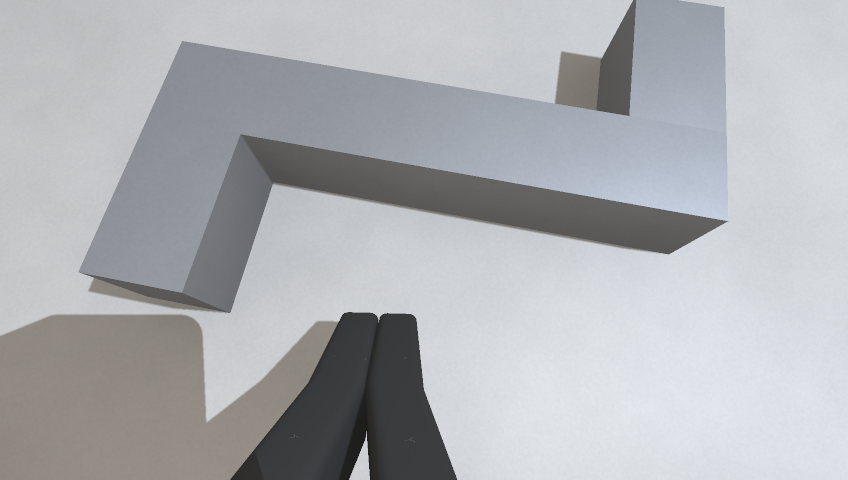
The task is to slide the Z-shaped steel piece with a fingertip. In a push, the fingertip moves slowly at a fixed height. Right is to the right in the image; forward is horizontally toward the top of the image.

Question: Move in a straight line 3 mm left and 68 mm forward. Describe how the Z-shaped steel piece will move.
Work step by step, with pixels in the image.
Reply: The push goes from [379, 341] to [377, 93].
In the image, it goes mostly up.
The center of mass is at [435, 152].
The push's line passes left of the center of mass.
Pushing up, left of the center of mass, turns it clockwise.
Answer: It slides, and turns clockwise by about 20° (seen from above).

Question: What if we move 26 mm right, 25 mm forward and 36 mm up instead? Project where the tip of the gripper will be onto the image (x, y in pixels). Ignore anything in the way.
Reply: [510, 176]
